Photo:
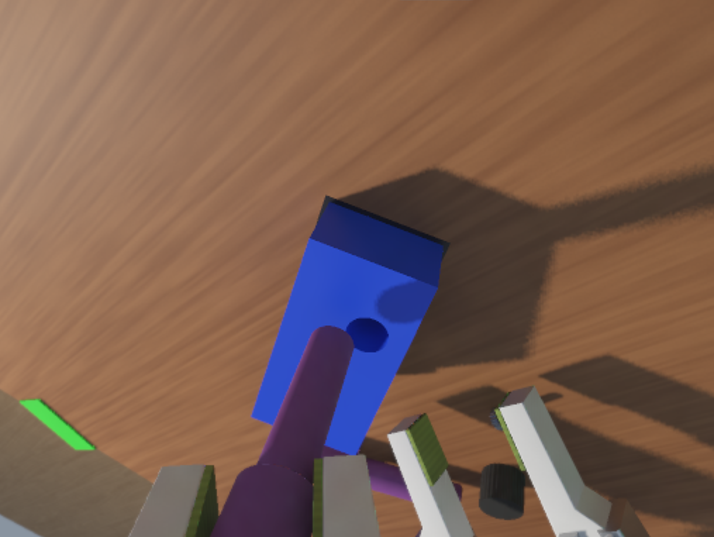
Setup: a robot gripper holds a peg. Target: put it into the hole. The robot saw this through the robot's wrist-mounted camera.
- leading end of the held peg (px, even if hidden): [332, 342]
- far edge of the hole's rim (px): [361, 351]
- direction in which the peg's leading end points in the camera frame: [0.17, -0.47, 0.87]
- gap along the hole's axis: 10.0 mm
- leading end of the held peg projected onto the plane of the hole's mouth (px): [339, 322]

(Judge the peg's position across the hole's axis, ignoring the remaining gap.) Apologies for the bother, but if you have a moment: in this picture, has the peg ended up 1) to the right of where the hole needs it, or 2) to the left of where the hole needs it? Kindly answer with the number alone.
2

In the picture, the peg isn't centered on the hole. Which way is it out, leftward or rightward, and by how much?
Leftward, 9.7 mm

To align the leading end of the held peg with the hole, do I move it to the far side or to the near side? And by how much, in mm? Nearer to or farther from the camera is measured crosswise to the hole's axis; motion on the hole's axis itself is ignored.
far side, 1.5 mm

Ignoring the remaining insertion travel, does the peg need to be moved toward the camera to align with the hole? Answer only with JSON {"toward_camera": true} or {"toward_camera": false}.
{"toward_camera": false}
